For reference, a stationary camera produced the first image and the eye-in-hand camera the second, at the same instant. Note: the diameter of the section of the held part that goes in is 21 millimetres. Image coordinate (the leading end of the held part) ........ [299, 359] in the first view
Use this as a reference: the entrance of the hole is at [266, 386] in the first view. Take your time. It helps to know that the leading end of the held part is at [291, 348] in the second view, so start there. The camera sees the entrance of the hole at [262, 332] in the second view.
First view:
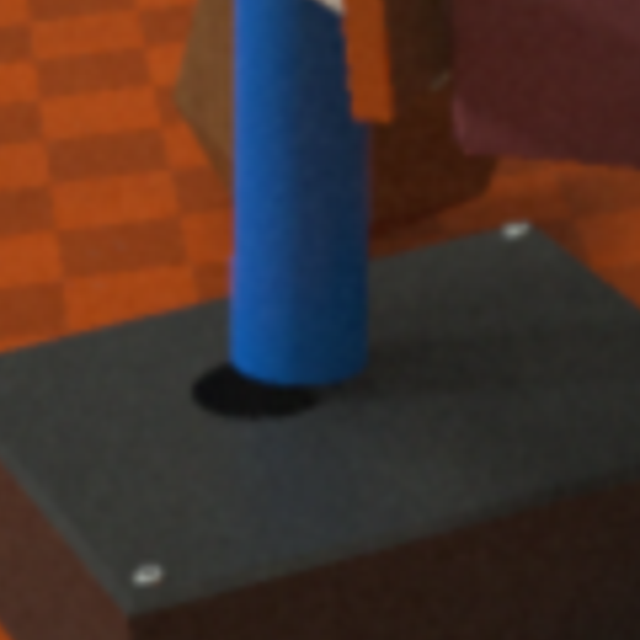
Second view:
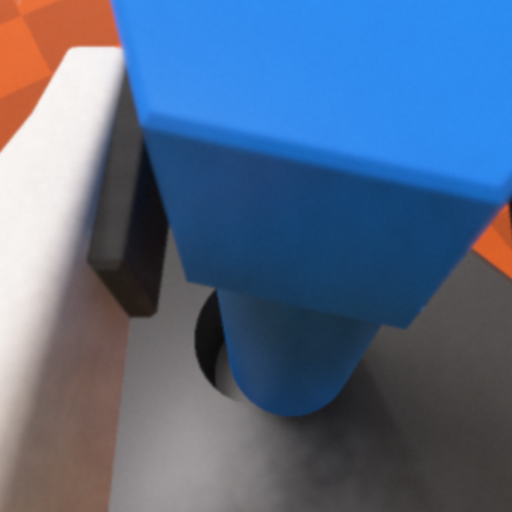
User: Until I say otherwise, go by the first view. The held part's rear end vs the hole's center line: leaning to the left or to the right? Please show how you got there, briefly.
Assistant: Lower end at [299, 359]
50 mm back along its center line: [303, 54]
If it were straight, that would be at [270, 61]
The difference has a component of 33.1 px to the right
At about 6.58 px/mm, that's 33.1 / 6.58 = 5.0 mm
Its rear end leans asin(5.0 / 50) = 6° that way, so its lower end points to the left
Final answer: Right

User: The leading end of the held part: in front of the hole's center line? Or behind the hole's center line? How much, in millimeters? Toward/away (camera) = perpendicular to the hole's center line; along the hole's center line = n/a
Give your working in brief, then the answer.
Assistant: The first view: lower end at [299, 359], hole at [266, 386]
The second view: lower end at [291, 348], hole at [262, 332]
Let g be the gap along the axis, d the offset away from the first view's camera, and s the offset to the right in the first view
s ≈ 5.6 mm
In the first view it looks 3.7 mm out along the axis: 0.9 g + 0.43 d = 3.7
In the second view it looks 3.8 mm across the axis (right is positive): 0.99 d + 0.15 s = 3.8
Solving: g = 2.7 mm, d = 3.0 mm
Final answer: 3.0 mm behind

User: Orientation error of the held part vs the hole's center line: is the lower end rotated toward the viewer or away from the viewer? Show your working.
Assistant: If it were straight, the held part would be seen about 65° from end-on
It's seen about 68° from end-on
Its rear end leans 68 - 65 = 3° away from the viewer, so its lower end points toward the viewer
Final answer: Toward
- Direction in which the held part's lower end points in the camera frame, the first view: [0.01, 0.95, 0.31]
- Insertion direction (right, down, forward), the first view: [0.11, 0.93, 0.36]
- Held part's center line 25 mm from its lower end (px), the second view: [298, 312]
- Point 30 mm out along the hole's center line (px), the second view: [243, 271]
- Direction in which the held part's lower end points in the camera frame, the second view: [-0.10, 0.50, 0.86]
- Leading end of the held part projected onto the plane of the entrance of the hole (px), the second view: [292, 352]
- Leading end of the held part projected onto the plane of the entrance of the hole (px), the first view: [301, 374]

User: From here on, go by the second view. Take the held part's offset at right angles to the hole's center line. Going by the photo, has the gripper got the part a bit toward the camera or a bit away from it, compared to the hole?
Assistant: A bit toward the camera, 4.9 mm.

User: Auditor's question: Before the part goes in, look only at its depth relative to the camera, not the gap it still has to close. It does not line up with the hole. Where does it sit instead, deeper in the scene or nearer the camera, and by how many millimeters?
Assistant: Nearer the camera, 4.9 mm
